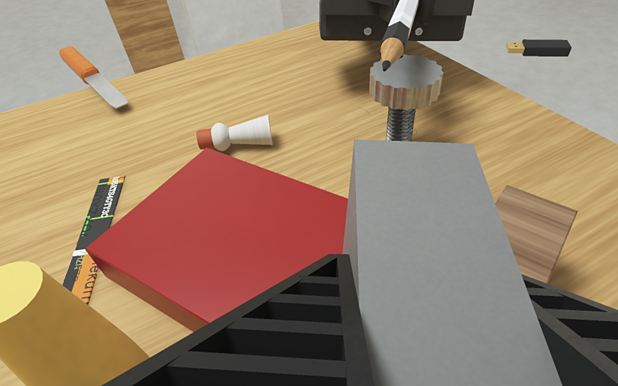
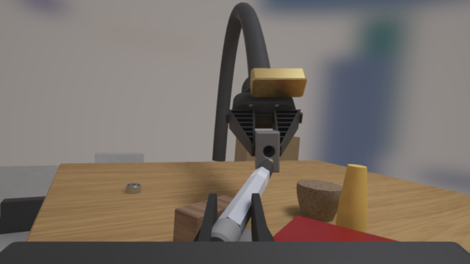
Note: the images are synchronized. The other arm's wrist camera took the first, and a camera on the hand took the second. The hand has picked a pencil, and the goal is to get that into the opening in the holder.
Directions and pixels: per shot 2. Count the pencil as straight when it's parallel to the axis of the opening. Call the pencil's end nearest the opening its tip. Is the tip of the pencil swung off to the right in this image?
Yes.
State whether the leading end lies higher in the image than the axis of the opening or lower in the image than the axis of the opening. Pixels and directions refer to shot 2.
Higher
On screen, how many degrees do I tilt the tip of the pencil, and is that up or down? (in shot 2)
5.8°, down
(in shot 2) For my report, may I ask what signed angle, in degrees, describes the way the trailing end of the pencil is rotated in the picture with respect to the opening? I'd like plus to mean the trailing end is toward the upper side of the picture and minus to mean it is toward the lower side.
-5.8°
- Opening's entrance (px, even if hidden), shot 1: [391, 203]
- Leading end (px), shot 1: [384, 70]
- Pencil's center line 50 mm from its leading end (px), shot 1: [399, 28]
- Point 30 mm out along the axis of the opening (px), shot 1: [383, 130]
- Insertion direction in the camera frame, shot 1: [-0.06, 0.71, -0.70]
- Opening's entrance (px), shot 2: [269, 151]
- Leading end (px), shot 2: [271, 159]
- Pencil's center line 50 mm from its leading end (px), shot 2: [259, 178]
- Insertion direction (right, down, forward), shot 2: [0.06, -0.05, 1.00]
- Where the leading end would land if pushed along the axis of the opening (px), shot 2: [266, 150]
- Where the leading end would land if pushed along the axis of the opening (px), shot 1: [403, 200]
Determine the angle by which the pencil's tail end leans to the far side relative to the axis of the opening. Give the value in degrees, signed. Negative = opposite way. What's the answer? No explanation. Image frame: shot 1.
+8.9
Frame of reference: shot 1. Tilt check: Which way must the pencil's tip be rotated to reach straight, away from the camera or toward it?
The tip must be rotated 8.9° away from the camera.
